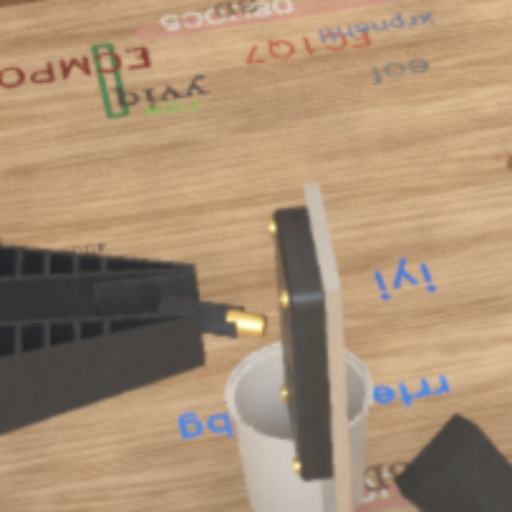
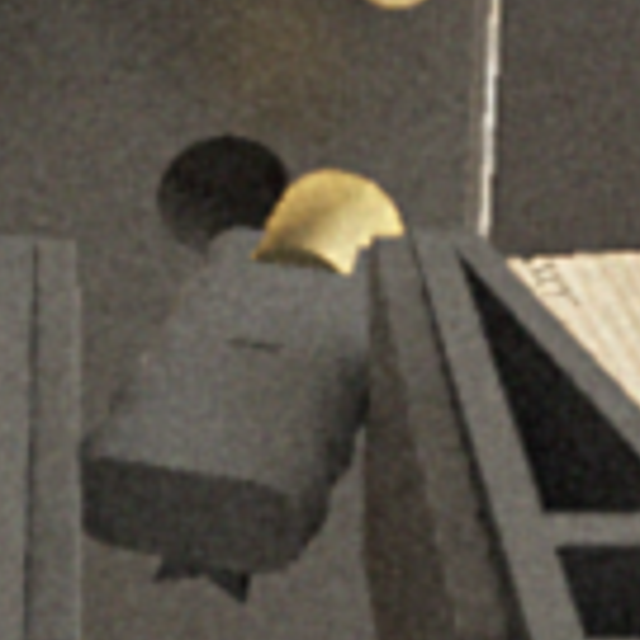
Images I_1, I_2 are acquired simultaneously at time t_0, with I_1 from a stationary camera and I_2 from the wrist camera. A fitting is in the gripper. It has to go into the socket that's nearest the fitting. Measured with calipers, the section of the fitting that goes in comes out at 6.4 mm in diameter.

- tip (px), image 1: [264, 326]
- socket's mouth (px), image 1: [285, 314]
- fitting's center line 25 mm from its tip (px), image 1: [173, 311]
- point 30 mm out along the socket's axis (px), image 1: [173, 328]
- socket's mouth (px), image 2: [225, 196]
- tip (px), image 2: [342, 222]
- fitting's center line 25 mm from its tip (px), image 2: [208, 470]
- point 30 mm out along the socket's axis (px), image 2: [291, 529]
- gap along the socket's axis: 6.2 mm
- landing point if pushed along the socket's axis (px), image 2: [326, 167]
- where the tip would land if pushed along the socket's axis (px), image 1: [288, 323]

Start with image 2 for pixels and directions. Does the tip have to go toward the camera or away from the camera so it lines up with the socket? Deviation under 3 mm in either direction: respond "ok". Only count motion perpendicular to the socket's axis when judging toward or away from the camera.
ok

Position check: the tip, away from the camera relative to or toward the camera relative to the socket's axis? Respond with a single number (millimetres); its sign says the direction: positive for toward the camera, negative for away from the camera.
0.3

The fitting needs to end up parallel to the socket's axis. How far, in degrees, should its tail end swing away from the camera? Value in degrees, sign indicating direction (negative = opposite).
8

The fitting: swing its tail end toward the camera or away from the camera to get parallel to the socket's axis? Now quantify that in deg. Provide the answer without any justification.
away, 8°

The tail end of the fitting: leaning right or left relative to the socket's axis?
left
